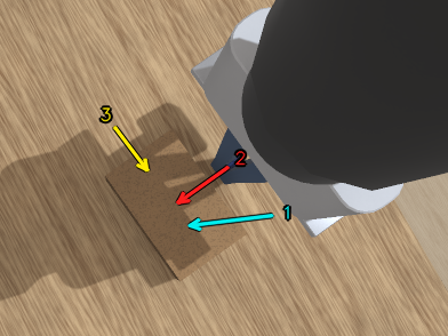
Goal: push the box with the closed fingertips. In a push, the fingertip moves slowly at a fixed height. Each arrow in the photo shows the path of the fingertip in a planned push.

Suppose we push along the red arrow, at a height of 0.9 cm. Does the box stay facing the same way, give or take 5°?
Yes
